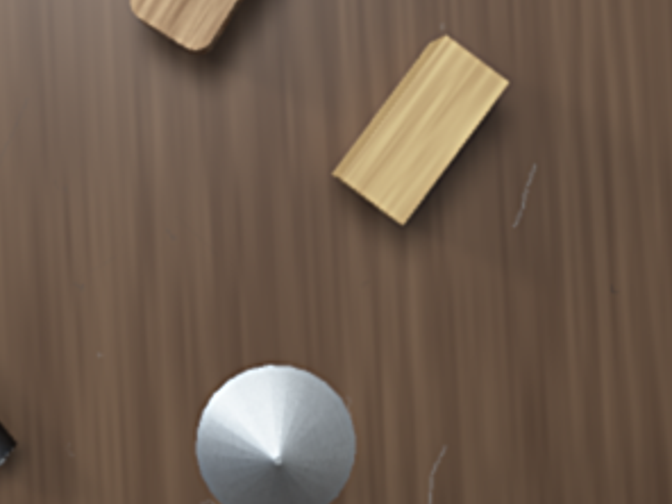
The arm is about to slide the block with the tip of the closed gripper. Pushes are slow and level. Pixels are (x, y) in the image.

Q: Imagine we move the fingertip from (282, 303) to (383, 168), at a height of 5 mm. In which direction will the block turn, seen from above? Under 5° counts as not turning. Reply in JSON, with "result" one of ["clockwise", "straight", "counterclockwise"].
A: {"result": "straight"}
